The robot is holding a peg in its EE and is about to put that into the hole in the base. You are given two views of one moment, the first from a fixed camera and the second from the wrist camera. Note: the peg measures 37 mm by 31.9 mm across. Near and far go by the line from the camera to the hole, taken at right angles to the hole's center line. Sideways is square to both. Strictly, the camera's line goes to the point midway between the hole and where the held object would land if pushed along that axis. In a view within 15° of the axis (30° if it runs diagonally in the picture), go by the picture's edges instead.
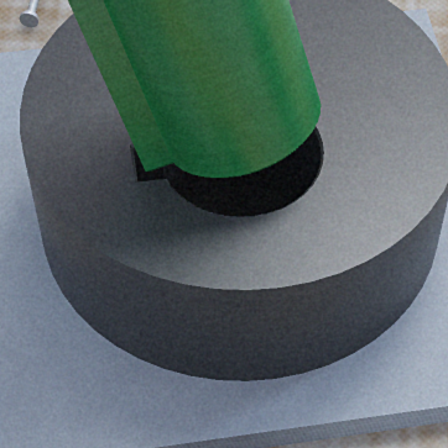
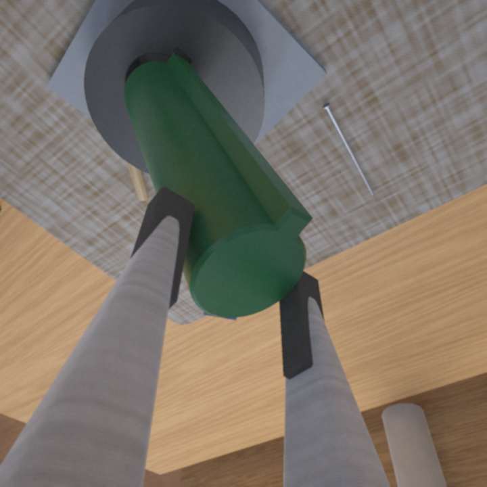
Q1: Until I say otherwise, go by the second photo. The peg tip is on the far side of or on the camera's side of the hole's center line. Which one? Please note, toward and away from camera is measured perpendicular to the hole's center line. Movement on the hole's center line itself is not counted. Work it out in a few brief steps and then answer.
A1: The second photo: tip at [157, 95], hole at [158, 88]
The first photo: tip at [244, 127], hole at [240, 150]
Let g be the gap along the axis, d the offset away from the second photo's camera, and s the offset to the right in the second photo
s ≈ 0.7 mm
In the second photo it looks 3.3 mm out along the axis: 0.42 g + 0.91 d = 3.3
In the first photo it looks 4.5 mm out along the axis: 0.64 g + 0.27 d + 0.72 s = 4.5
Solving: g = 5.9 mm, d = 0.9 mm
So: far side
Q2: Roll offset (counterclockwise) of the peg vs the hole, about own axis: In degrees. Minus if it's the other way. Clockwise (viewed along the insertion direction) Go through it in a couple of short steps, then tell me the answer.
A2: Across its tip, its midline runs from [139, 125] to [175, 63]
Matched to the hole, that would run from [137, 124] to [177, 64]
So it's rolled about 4° counterclockwise
So: 4
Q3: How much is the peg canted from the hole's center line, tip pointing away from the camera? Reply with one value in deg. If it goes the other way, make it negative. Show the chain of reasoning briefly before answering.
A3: Tip at [157, 95]
50 mm back along its center line: [180, 139]
If it were straight, that would be at [134, 146]
The difference has a component of 22.2 px towards the camera
At about 2.18 px/mm, that's 22.2 / 2.18 = 10.2 mm
Its rear end leans asin(10.2 / 50) = 12° that way, so its tip points away from the camera
So: 12
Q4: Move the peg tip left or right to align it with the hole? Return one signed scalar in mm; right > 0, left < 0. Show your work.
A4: Tip at [157, 95], hole at [158, 88]
Gap along the axis ≈ 5.8 mm
Pushed straight in, it lands at [159, 90]
Its miss has a component of 1.5 px right
Scale that way ≈ 2.14 px/mm
Offset = 1.5 / 2.14 = 0.7 mm
So: -0.7
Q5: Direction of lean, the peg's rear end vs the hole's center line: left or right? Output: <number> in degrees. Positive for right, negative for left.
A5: 17
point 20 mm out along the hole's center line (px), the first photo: [241, 82]
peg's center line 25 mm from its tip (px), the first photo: [205, 23]
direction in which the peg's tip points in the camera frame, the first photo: [0.27, 0.68, 0.68]
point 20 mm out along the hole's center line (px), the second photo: [151, 105]
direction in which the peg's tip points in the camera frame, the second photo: [-0.33, -0.61, 0.72]
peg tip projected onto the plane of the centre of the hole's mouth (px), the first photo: [244, 146]
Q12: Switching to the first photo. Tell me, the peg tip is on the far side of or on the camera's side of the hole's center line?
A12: far side
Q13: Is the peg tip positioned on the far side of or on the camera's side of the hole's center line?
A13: far side
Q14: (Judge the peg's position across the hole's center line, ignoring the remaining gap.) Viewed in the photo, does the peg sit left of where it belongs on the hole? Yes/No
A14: No
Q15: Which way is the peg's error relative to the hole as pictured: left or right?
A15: Right
